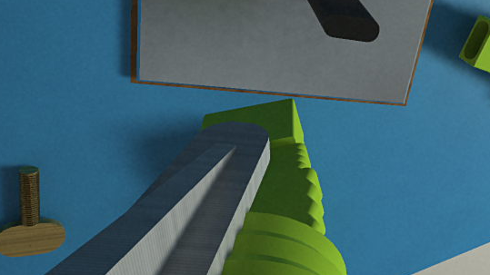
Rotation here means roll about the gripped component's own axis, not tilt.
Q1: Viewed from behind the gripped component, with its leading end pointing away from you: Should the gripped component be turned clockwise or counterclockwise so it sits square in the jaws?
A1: clockwise
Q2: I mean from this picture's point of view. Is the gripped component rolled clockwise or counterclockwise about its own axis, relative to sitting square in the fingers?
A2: counterclockwise
